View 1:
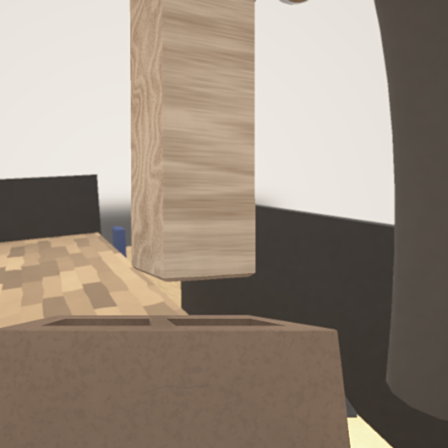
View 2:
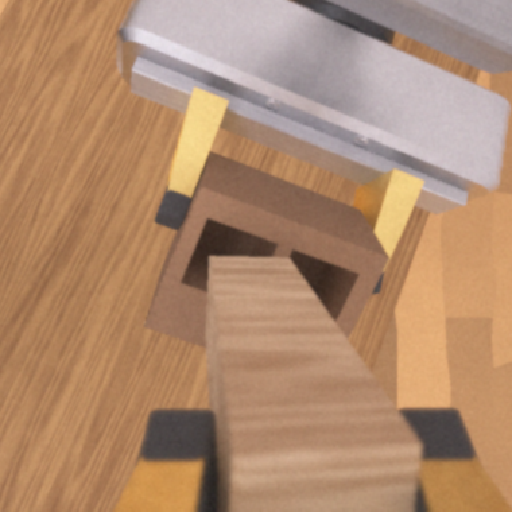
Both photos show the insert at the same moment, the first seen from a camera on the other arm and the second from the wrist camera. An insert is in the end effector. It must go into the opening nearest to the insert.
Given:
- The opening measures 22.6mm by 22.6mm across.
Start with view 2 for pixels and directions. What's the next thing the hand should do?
Tilt the insert's rear end 4.9 degrees left and 11.7 degrees away from the camera, pivoting on its tip. Roll it 18.5 degrees clockwise, as seen from its rear end. Shift the insert 5 mm left and 4 mm toward the camera. Then slide it straight in.
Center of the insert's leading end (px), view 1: [188, 272]
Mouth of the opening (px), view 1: [218, 321]
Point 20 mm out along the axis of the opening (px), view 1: [214, 237]
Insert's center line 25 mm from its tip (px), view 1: [187, 171]
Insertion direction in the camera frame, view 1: [0.00, 0.98, -0.21]
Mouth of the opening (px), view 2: [229, 263]
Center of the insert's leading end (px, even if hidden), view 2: [247, 295]
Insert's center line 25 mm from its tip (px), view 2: [258, 329]
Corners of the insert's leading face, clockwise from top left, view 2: [212, 258], [285, 260], [281, 331], [208, 331]
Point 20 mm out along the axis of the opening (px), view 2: [227, 298]
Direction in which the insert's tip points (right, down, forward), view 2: [-0.15, -0.04, 0.99]
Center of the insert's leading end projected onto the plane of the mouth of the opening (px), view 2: [247, 275]
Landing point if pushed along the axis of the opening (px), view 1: [189, 321]
